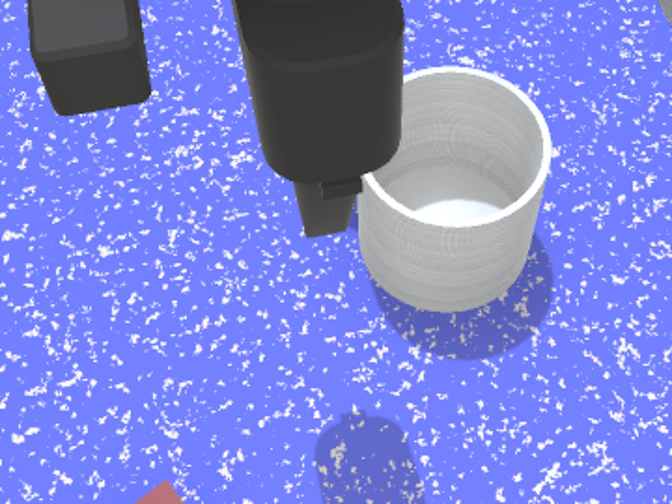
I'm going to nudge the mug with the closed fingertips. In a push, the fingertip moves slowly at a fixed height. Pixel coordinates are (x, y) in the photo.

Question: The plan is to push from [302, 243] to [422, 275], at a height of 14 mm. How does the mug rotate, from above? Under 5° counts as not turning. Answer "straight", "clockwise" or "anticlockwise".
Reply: anticlockwise
